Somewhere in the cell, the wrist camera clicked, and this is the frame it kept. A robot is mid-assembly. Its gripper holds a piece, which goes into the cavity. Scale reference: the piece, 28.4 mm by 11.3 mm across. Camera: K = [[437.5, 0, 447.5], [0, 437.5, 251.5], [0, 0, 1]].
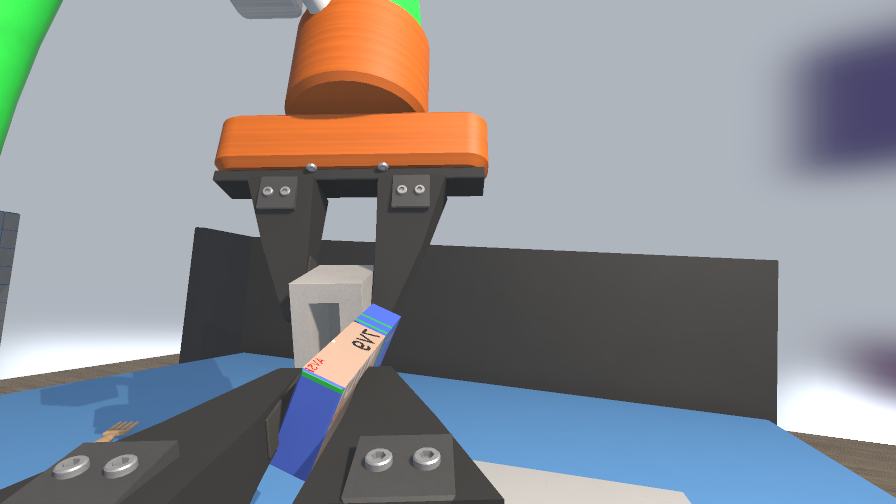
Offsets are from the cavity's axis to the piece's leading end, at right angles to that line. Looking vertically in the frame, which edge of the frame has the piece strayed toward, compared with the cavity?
The top edge

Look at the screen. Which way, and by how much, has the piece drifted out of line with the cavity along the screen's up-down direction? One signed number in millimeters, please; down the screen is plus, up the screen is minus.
-3.1 mm

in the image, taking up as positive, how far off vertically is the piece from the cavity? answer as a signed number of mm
+3.1 mm

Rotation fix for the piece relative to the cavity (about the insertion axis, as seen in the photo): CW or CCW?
CCW

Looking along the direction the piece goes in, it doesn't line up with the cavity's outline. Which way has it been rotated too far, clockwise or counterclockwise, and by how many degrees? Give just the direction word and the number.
clockwise 24

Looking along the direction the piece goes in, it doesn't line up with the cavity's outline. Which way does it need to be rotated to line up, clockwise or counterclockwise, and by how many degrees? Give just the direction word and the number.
counterclockwise 24

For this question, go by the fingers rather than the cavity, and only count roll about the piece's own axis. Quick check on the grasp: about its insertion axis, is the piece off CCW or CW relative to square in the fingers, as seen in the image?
CW

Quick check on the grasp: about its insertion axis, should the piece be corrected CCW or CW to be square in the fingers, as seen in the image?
CCW

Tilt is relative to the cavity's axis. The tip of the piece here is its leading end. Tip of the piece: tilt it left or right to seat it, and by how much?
Left by 6°

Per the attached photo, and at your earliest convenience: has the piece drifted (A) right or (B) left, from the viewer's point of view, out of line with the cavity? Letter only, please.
A

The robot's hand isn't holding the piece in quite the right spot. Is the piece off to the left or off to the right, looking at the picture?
It's off to the right.
